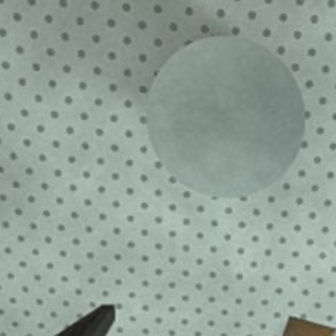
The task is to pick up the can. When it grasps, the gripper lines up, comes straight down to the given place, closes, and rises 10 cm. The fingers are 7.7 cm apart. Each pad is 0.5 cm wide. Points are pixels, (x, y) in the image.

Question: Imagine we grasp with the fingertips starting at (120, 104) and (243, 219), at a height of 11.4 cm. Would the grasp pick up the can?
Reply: No
